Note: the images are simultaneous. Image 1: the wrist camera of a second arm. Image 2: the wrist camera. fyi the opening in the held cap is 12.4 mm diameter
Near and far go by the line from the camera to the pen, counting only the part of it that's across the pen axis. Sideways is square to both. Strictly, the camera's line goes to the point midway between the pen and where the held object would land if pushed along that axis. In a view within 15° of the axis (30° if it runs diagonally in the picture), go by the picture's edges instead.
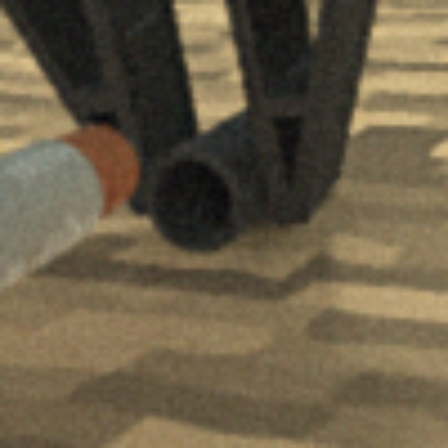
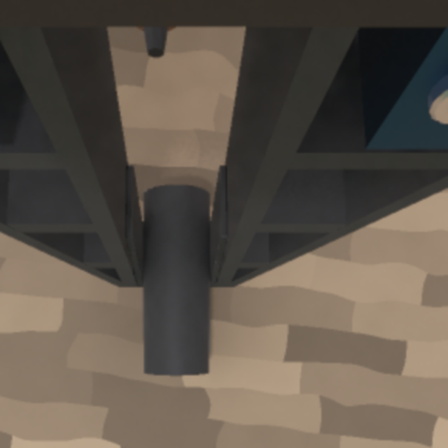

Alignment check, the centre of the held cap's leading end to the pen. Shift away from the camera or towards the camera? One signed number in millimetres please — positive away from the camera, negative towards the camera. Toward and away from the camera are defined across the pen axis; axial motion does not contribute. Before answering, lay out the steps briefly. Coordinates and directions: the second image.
The second image: leading end at [176, 194], pen at [155, 53]
The first image: leading end at [192, 201], pen at [128, 151]
Let g be the gap along the axis, d the offset away from the second image's camera, and s the offset to the right in the second image
s ≈ 4.4 mm
In the second image it looks 27.4 mm out along the axis: 0.87 g + 0.48 d - 0.01 s = 27.4
In the first image it looks 10.6 mm across the axis (down is positive): 0.9 d - 0.43 s = 10.6
Solving: g = 23.9 mm, d = 13.9 mm
Final answer: -13.9
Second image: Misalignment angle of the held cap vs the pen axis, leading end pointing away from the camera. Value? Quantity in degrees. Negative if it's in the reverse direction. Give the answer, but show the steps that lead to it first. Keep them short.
If it were straight, the held cap would be seen about 75° from end-on
It's seen about 75° from end-on
Its tail end leans 75 - 75 = 0°
Final answer: 0
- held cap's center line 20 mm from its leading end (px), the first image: [250, 163]
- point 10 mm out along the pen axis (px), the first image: [164, 131]
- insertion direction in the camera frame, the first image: [-0.36, 0.23, -0.90]
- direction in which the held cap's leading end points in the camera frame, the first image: [-0.36, 0.23, -0.90]
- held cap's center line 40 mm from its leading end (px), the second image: [176, 366]
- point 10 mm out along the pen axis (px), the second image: [155, 104]
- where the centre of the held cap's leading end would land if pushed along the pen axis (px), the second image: [176, 88]
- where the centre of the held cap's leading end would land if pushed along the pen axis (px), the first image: [110, 256]
